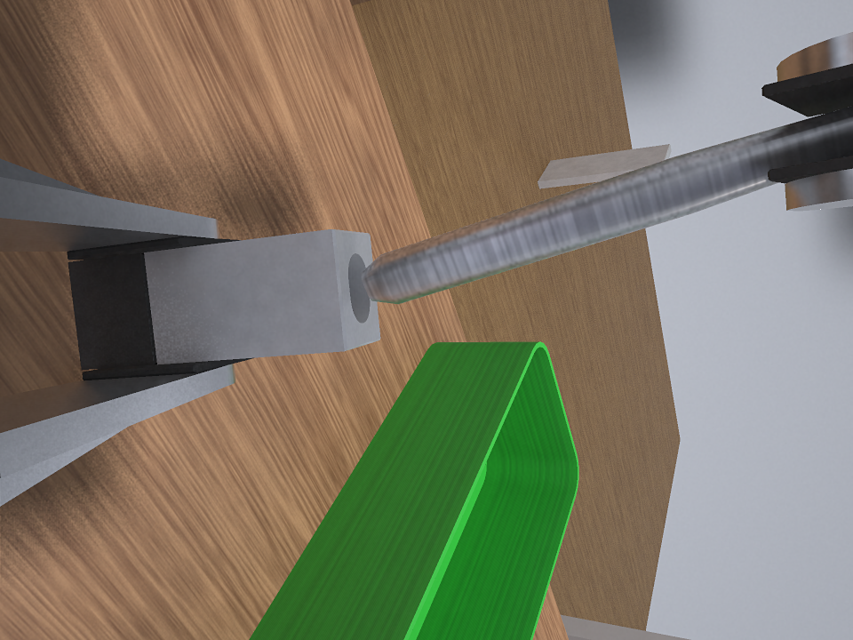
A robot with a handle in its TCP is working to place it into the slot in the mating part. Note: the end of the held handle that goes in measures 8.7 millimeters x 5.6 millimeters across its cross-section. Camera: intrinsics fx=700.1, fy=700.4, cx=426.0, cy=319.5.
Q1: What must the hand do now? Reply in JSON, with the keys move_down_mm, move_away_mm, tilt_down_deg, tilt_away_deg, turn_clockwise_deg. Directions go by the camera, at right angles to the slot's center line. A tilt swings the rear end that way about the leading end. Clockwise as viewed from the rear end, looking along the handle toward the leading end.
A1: {"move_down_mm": 0.2, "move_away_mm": 3.8, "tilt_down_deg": 11, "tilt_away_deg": -1, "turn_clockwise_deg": 20}
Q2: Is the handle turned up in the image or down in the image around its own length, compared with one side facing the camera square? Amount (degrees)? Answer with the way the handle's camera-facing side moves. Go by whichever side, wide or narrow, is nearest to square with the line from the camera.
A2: Down, 16°
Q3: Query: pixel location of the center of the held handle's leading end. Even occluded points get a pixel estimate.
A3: (368, 286)
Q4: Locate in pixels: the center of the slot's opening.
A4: (359, 288)
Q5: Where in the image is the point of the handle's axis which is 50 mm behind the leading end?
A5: (677, 187)
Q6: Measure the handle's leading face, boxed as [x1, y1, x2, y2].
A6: [361, 271, 374, 301]
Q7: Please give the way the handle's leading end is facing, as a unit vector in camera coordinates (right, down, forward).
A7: [-0.92, 0.27, 0.28]
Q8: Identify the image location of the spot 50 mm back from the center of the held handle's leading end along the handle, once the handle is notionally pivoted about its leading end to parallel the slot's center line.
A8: (690, 254)
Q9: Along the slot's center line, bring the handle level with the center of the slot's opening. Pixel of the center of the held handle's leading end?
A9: (350, 288)
